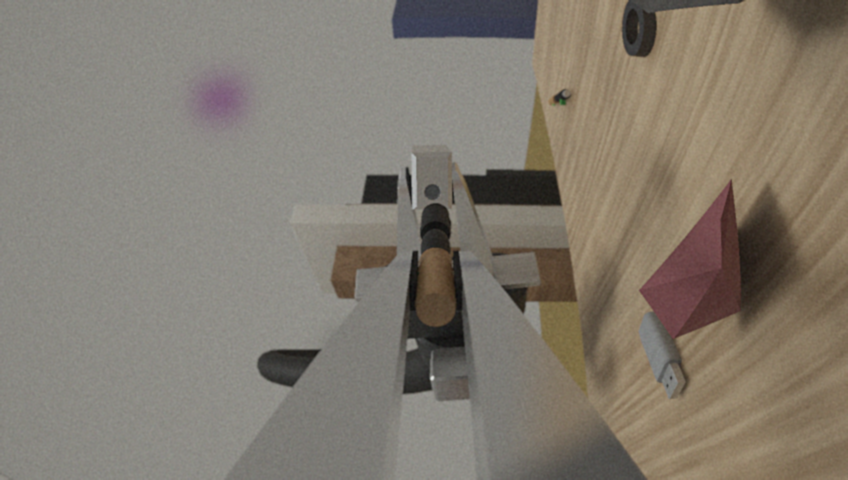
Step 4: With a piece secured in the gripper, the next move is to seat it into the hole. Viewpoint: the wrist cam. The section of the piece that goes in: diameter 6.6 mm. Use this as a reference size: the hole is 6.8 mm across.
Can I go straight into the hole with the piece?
No. Tilt the piece's back end 2° right and 4° up in the image, pivoting on its tip. Shift the piece 1.7 mm up in the image. Then push it straight in.
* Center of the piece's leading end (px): (435, 210)
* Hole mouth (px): (432, 192)
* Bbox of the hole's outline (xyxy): [424, 184, 440, 199]
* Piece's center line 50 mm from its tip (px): (435, 268)
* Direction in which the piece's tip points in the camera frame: [0.02, -0.36, 0.93]
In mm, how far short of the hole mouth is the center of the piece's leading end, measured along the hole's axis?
Hard to tell when looking along the axis: roughly 12 to 32 mm. A look from the side would help.
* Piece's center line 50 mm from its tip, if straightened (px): (444, 255)
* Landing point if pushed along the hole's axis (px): (432, 196)
